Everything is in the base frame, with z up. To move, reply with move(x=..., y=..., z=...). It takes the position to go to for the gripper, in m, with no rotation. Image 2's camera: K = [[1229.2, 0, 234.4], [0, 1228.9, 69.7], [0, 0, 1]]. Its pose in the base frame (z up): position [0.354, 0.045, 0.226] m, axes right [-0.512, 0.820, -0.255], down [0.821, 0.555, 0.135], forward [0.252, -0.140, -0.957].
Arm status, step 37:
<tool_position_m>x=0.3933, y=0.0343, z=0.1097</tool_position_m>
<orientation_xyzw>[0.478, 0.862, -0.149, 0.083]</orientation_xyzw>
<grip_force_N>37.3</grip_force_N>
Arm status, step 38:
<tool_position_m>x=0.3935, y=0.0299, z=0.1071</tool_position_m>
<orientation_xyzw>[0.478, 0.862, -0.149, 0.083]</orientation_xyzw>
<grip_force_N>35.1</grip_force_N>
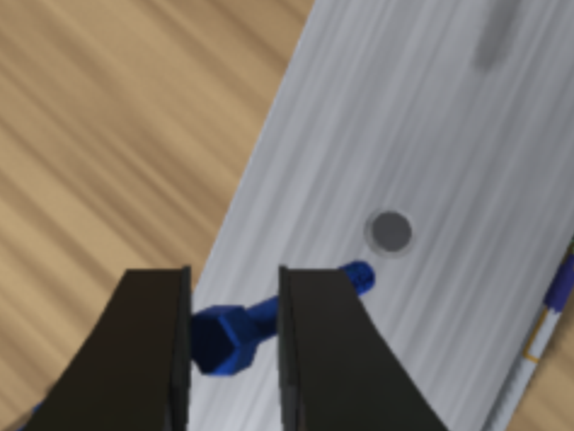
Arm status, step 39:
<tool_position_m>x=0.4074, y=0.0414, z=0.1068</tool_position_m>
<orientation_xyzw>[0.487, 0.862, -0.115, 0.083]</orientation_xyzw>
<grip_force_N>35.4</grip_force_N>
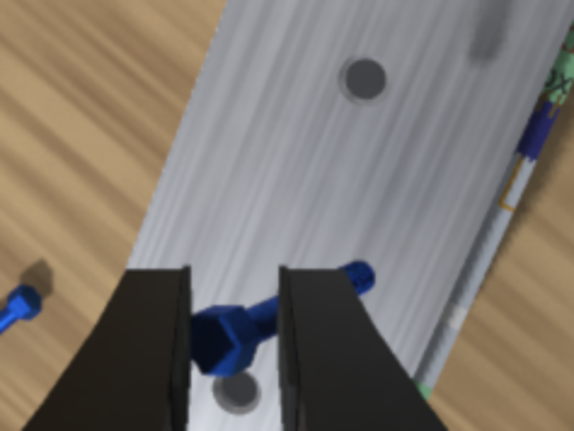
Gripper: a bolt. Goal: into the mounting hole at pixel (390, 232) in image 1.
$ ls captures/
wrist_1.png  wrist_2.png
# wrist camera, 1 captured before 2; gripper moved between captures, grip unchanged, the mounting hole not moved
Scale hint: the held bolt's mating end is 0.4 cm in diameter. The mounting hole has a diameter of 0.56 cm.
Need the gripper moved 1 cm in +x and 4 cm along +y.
move(x=0.4174, y=0.0814, z=0.1068)

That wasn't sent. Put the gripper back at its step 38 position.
move(x=0.3935, y=0.0299, z=0.1071)

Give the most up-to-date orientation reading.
[0.487, 0.862, -0.115, 0.083]
